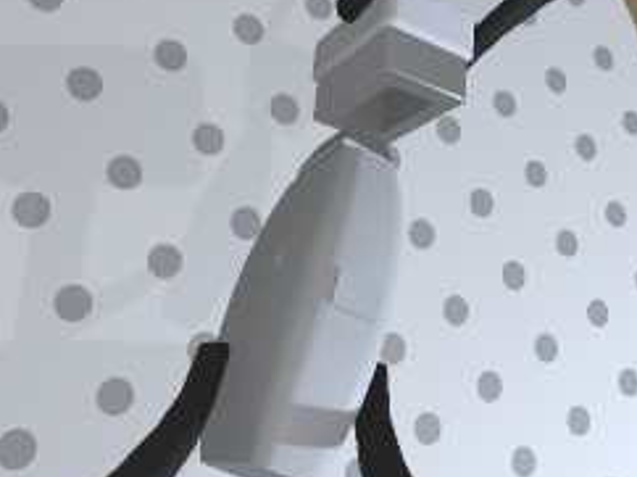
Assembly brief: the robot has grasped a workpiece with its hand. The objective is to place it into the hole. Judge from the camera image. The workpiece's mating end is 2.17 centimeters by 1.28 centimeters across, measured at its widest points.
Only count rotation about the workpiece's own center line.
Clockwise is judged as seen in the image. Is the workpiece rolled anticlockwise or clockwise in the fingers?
Clockwise
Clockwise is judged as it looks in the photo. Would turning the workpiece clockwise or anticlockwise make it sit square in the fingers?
Anticlockwise
